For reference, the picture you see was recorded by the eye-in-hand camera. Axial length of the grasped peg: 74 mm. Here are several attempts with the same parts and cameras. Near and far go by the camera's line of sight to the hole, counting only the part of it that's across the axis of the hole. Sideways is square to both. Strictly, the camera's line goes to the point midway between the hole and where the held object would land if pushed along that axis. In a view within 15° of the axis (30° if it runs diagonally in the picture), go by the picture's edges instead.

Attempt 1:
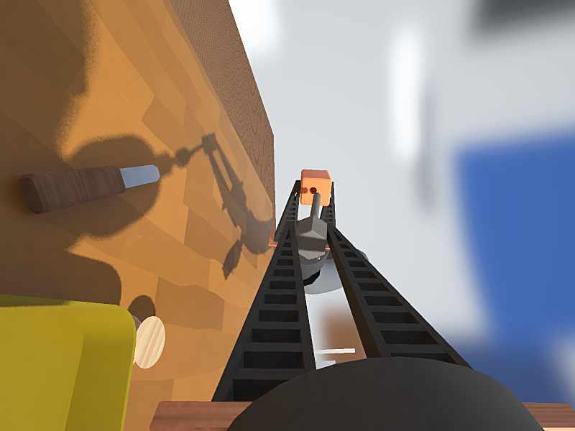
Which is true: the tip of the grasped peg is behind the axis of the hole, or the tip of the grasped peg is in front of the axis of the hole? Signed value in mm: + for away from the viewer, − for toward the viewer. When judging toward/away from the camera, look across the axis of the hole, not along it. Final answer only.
0.5
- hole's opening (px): x=313, y=190

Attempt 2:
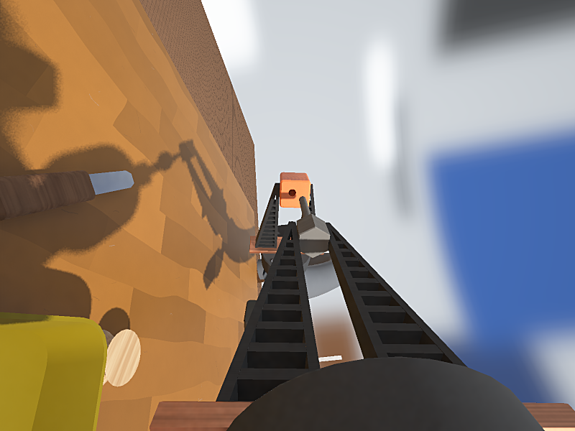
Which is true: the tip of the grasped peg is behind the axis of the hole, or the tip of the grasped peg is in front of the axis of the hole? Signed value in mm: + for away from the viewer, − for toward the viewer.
4.3
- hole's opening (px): x=292, y=192

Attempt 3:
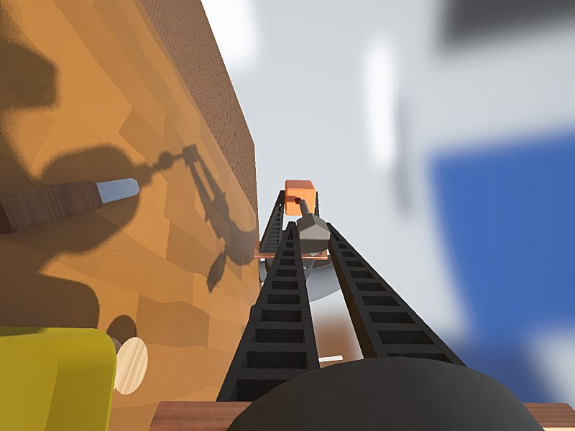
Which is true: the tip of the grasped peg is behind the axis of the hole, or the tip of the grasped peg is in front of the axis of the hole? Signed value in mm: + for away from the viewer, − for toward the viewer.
-0.9
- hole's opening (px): x=297, y=200

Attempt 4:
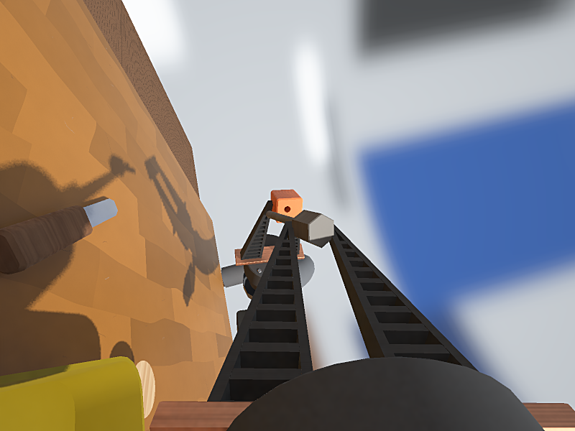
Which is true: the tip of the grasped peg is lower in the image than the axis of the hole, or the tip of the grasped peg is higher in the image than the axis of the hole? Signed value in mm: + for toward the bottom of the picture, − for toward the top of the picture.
-8.9
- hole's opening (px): x=287, y=209

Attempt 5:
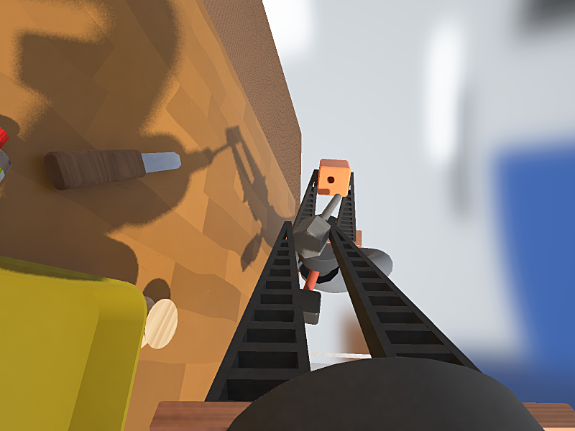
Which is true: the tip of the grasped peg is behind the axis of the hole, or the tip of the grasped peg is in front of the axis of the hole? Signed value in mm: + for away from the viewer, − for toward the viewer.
11.0
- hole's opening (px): x=330, y=179

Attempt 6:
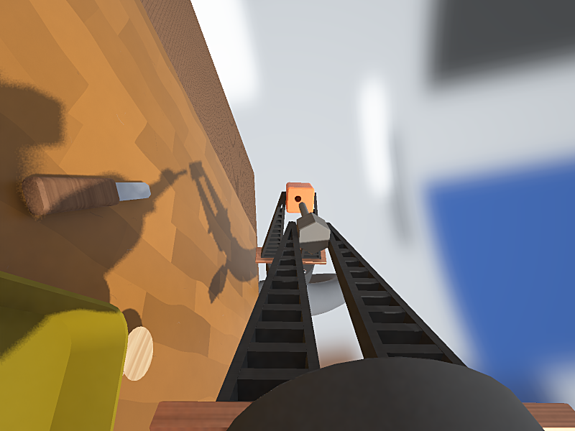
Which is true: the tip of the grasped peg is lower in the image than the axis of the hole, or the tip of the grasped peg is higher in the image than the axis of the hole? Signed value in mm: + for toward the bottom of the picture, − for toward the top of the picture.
-1.4
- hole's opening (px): x=297, y=198

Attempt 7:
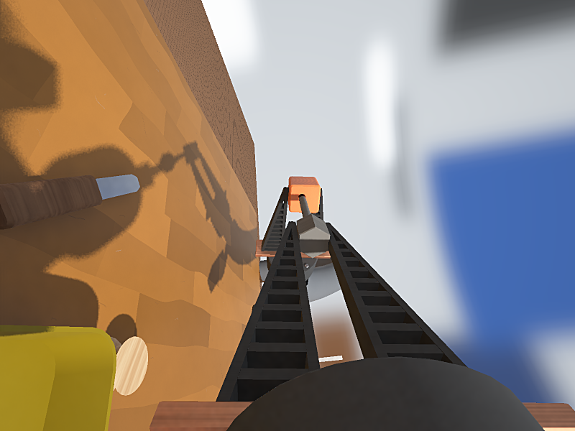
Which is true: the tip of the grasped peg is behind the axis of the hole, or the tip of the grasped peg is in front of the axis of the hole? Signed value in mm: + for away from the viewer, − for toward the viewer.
0.0
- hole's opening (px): x=301, y=197

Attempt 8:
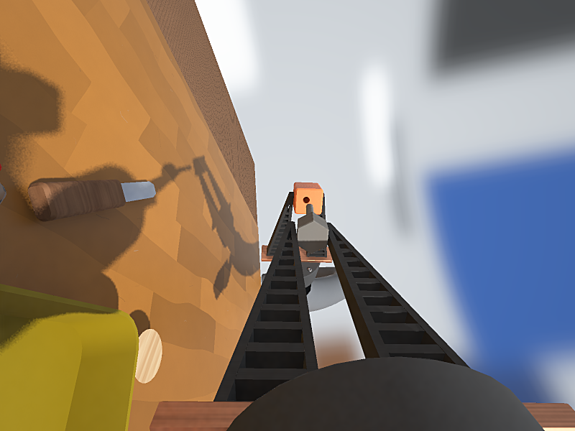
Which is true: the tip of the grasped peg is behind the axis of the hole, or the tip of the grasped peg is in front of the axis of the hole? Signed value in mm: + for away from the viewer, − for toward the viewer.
-1.2
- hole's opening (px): x=306, y=200
